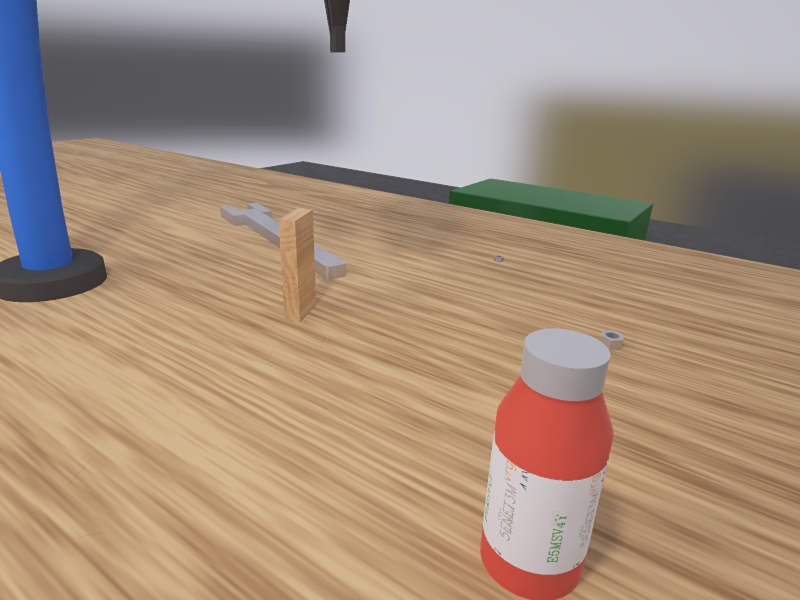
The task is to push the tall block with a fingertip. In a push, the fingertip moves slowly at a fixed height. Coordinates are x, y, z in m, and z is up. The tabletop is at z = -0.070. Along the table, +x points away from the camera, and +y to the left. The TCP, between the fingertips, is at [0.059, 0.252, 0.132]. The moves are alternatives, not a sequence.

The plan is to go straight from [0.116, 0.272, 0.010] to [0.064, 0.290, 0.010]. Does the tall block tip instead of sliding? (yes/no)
yes

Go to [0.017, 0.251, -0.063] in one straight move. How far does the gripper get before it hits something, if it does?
About 0.192 m
